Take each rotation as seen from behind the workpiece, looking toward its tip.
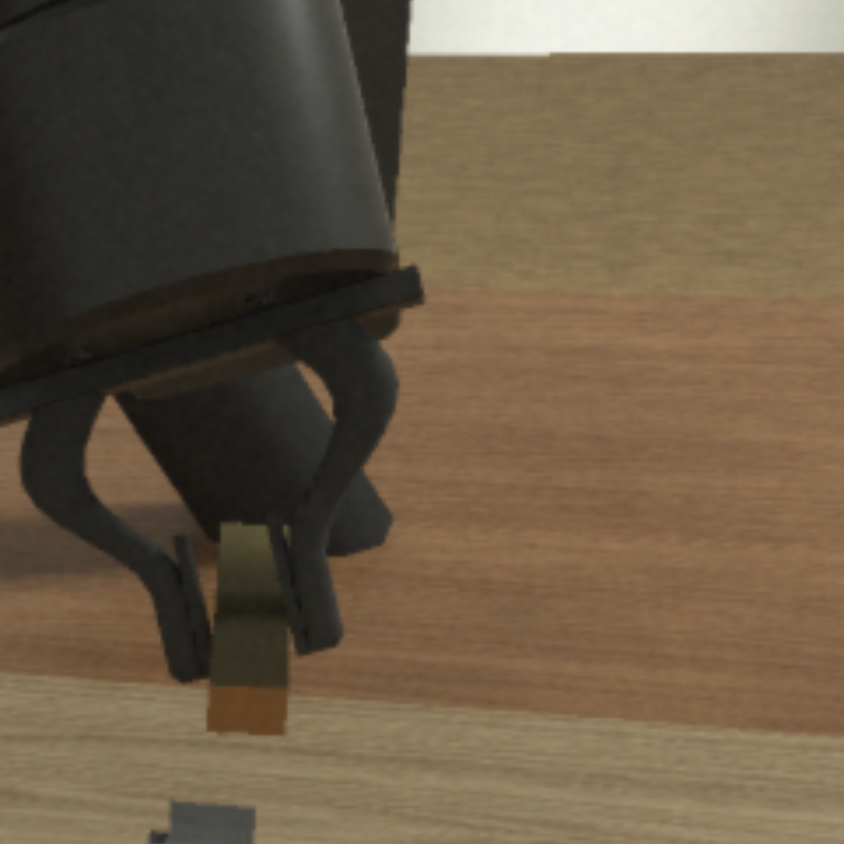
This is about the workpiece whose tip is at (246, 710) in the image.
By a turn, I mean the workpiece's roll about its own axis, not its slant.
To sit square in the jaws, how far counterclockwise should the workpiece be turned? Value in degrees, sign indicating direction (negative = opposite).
-18
